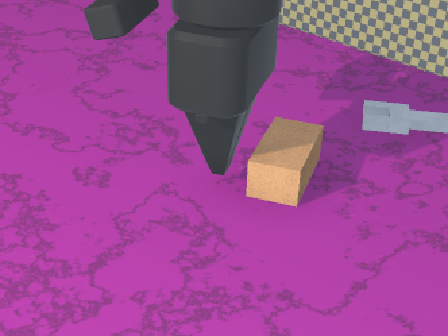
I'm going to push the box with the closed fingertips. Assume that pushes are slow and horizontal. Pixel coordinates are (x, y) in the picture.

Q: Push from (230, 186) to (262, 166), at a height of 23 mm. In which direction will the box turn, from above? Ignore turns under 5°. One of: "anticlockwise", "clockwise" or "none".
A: none
